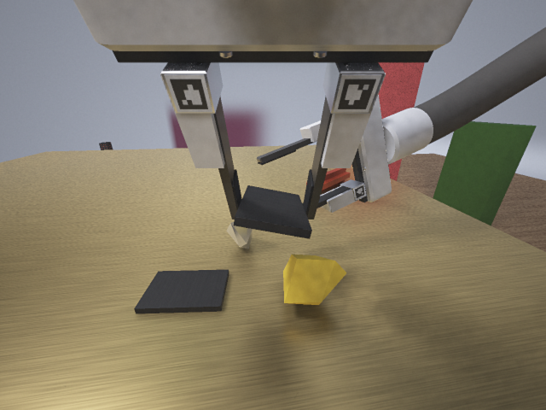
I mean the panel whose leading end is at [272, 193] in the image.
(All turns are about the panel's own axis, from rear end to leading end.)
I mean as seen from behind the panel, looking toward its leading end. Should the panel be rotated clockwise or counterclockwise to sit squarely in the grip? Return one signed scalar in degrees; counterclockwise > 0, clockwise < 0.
11
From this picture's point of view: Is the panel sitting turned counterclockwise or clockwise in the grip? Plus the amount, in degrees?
clockwise, 11 deg
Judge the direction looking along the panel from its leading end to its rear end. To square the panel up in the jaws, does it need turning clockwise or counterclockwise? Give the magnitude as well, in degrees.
clockwise, 11 deg
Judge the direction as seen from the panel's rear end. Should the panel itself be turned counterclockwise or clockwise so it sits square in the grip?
counterclockwise
